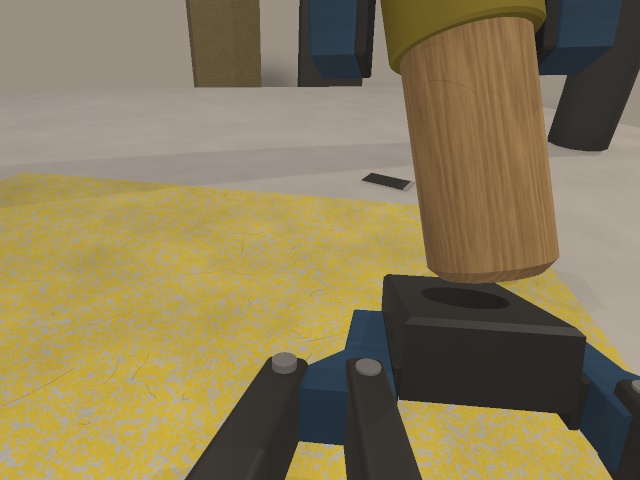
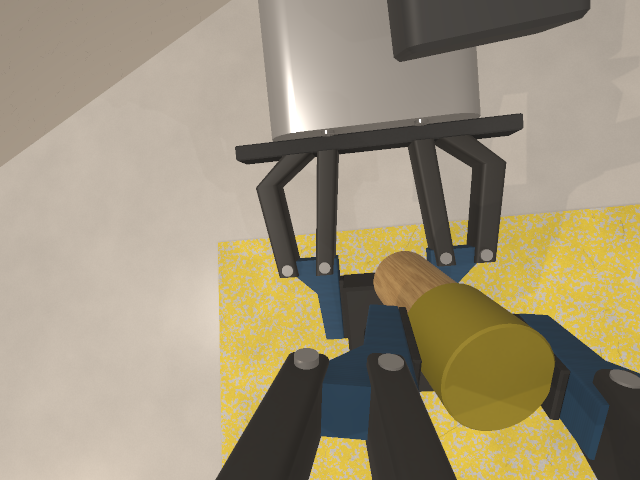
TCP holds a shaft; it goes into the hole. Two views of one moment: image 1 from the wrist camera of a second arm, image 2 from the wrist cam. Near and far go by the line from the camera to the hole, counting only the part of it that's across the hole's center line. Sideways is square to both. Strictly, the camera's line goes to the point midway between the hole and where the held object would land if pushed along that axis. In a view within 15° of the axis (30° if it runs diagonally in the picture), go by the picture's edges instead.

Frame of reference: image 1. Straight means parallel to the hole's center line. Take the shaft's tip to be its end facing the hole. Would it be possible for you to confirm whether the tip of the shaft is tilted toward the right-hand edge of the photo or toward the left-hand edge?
It is tilted toward the right-hand edge.
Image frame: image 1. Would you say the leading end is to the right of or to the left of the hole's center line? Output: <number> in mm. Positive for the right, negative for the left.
4
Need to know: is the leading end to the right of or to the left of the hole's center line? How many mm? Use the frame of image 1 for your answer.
right, 4 mm
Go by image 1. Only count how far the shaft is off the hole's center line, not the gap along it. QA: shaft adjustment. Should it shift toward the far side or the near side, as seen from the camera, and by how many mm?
Far side, 28 mm
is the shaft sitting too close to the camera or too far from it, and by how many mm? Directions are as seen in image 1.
too close to the camera, 28 mm
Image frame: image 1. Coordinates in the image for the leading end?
(490, 272)
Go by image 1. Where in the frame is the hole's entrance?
(463, 297)
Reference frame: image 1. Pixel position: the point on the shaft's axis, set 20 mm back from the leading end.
(475, 152)
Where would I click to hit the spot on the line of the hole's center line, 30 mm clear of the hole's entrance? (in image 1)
(474, 171)
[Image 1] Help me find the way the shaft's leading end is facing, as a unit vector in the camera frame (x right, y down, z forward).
[0.15, 0.99, 0.06]
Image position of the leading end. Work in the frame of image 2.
(400, 277)
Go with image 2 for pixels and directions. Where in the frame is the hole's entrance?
(390, 336)
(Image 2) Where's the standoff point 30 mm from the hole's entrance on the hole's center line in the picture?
(399, 382)
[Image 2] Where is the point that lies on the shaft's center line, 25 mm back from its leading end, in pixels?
(429, 307)
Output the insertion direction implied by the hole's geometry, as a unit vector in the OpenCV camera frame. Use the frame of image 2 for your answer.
[0.08, -0.24, 0.97]
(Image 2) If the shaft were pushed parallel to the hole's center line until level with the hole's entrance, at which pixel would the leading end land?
(397, 267)
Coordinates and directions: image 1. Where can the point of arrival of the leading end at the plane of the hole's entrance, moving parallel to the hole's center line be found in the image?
(484, 335)
